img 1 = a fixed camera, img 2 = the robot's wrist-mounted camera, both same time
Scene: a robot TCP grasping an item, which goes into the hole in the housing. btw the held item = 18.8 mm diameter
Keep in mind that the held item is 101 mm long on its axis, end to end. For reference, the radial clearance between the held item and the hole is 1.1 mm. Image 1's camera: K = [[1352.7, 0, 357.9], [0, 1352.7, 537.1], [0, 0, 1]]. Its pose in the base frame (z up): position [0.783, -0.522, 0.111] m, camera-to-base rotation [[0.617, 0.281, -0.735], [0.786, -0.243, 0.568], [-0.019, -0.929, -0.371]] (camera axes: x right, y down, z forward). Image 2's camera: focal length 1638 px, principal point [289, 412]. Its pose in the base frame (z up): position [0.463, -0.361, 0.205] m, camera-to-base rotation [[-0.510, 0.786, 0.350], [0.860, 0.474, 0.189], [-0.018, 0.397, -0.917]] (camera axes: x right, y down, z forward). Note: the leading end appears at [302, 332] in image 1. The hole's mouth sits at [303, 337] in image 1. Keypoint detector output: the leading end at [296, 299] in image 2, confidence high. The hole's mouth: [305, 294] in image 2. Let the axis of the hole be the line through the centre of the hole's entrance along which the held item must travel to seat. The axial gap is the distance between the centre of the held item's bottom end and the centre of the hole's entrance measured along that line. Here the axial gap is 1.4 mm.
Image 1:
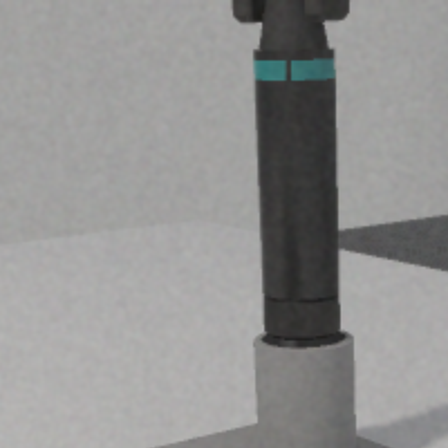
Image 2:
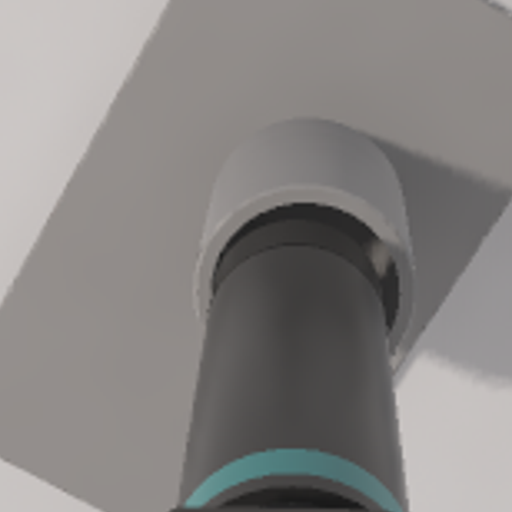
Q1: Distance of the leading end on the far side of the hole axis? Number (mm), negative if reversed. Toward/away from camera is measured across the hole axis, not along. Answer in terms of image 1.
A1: -0.8
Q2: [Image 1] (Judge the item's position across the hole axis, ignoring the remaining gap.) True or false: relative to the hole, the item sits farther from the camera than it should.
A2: False
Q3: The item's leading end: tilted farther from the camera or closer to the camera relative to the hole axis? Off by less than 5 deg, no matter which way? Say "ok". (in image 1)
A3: ok
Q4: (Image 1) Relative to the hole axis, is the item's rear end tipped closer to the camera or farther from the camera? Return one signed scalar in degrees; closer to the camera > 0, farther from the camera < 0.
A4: 0
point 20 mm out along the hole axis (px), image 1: [300, 256]
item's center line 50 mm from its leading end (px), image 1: [296, 120]
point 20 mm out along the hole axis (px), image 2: [303, 360]
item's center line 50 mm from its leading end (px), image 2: [293, 505]
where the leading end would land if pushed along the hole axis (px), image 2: [297, 294]
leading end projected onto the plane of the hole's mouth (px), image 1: [302, 338]
